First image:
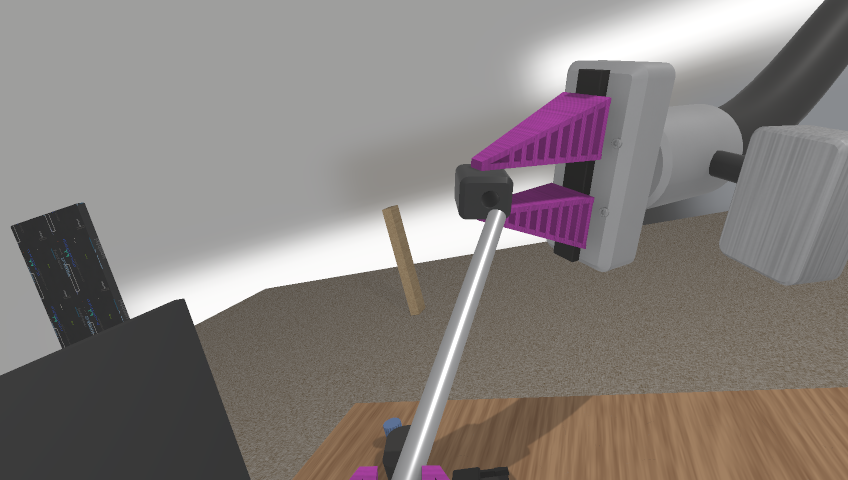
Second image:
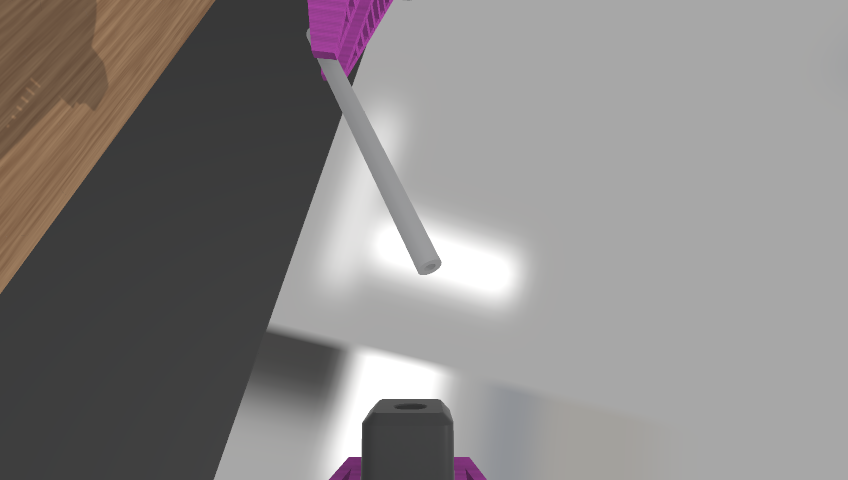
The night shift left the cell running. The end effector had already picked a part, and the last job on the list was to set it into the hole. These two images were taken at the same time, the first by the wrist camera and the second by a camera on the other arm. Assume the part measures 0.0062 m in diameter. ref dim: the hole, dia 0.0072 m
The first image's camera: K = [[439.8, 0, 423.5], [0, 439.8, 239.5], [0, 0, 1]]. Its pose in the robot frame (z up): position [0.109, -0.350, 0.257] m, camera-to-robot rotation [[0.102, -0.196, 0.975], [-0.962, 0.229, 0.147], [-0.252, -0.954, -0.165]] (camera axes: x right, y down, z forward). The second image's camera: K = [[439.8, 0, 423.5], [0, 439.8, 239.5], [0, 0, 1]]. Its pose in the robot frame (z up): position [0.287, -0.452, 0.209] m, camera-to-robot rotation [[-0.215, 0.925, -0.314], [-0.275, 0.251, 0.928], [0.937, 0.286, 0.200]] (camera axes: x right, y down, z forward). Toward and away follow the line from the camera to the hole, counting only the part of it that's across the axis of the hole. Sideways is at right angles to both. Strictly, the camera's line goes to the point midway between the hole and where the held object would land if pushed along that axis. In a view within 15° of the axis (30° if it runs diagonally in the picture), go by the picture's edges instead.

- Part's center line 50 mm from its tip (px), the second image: (363, 132)
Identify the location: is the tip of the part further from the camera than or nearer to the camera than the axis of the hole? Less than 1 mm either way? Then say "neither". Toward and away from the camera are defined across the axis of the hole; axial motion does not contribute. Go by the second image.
Further
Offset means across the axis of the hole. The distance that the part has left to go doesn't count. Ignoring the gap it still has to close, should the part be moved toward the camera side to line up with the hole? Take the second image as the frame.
Yes
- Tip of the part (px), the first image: (497, 216)
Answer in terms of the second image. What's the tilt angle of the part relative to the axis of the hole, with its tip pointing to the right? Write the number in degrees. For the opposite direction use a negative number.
22.6
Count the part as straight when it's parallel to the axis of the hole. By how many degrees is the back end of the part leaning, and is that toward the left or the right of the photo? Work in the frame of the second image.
22.6°, toward the left.
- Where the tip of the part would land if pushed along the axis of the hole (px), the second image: (430, 404)
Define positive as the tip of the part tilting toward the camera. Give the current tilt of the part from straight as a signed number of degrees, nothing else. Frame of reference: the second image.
22.4
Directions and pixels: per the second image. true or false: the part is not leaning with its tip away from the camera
true
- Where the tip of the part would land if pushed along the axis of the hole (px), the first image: (483, 189)
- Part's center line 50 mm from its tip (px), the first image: (454, 339)
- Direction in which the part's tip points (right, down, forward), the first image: [0.33, -0.70, 0.63]
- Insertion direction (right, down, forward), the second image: [0.00, 0.98, -0.20]
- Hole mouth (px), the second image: (410, 406)
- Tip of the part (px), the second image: (429, 267)
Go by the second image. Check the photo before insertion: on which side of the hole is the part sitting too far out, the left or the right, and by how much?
The right, 4.4 mm
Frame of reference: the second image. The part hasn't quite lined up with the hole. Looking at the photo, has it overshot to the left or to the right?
It has overshot to the right.
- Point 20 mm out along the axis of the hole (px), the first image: (498, 216)
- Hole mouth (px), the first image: (490, 199)
